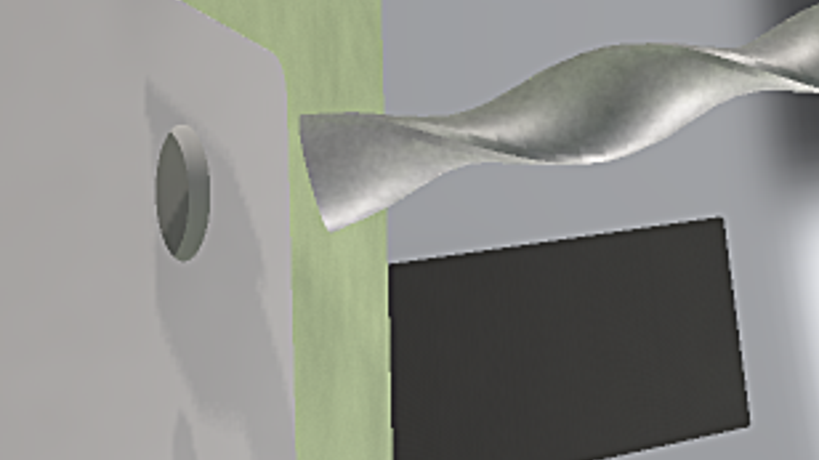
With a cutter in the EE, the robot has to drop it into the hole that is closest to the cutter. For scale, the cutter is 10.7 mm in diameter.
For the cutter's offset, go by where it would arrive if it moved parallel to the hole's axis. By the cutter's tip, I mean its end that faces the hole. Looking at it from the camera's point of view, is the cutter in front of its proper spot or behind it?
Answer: front

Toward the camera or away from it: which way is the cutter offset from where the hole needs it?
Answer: Toward

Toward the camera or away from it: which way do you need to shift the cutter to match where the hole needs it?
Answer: Away

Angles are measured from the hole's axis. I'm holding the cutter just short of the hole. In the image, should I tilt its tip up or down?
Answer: Up
